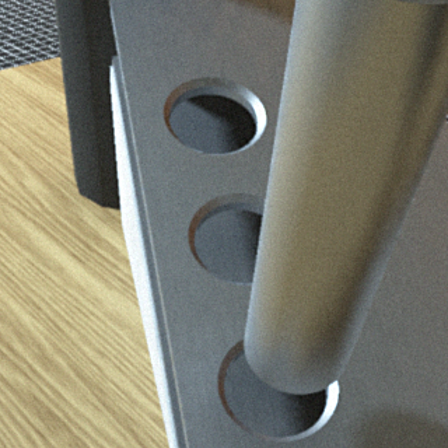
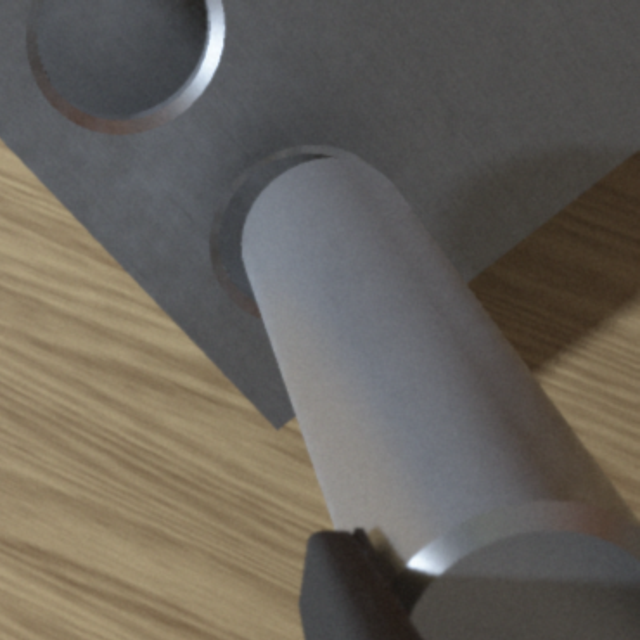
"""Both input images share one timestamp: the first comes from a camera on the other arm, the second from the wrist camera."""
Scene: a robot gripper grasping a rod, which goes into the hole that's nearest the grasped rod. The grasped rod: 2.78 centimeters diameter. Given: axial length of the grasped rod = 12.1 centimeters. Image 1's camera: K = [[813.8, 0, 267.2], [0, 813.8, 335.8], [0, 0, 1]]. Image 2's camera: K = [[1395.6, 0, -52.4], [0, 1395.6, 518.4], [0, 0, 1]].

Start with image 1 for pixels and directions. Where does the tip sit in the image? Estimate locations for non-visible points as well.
(296, 349)
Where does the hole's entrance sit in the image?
(278, 384)
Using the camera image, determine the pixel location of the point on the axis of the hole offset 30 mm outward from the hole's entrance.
(296, 333)
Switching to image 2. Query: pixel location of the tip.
(322, 235)
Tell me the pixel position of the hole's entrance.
(302, 237)
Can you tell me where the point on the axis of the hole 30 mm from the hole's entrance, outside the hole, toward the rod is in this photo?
(338, 295)
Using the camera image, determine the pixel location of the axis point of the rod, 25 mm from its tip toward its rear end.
(349, 286)
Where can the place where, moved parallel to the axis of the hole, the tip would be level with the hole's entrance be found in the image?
(307, 211)
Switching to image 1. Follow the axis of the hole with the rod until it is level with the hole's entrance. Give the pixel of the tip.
(287, 371)
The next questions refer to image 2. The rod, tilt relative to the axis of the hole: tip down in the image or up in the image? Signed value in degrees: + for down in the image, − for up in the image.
0
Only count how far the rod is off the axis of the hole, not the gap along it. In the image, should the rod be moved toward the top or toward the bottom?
Bottom
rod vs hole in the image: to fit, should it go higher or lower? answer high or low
low
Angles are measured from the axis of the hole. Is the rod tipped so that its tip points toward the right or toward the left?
Its tip points toward the right.
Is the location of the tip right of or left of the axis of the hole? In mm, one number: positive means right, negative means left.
0
